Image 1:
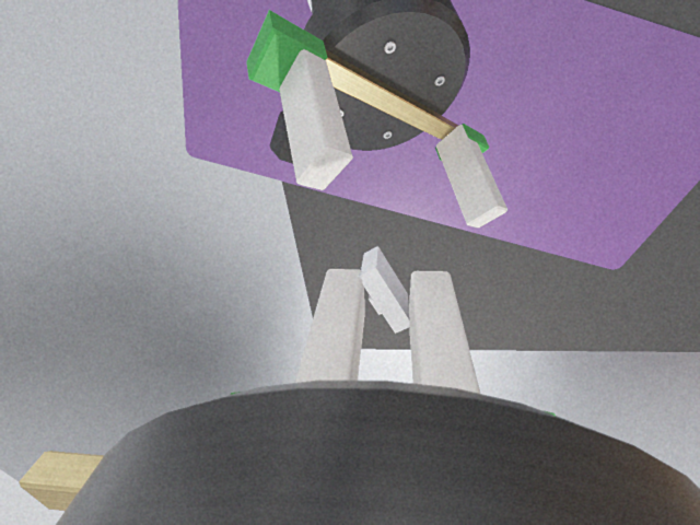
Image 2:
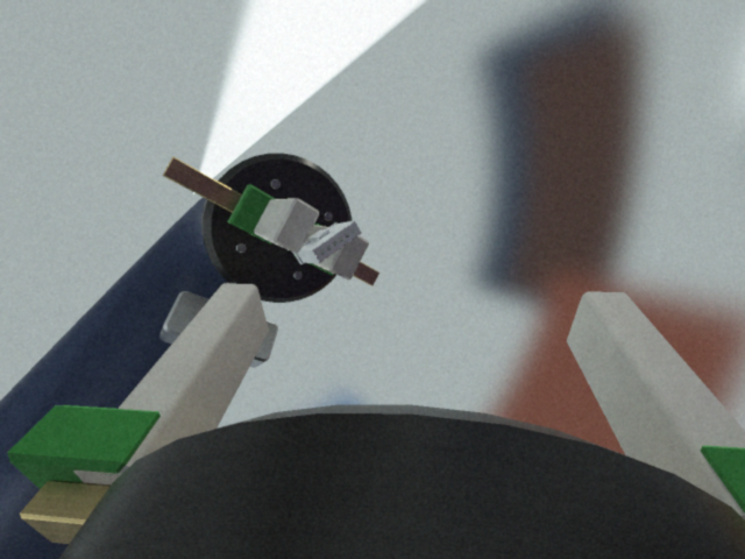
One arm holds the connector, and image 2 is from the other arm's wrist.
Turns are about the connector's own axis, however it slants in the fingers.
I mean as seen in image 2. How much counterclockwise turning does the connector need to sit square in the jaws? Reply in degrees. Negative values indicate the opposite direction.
30
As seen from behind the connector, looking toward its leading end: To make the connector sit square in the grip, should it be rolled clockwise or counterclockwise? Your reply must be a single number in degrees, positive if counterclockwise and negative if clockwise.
-30
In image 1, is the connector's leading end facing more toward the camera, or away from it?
away
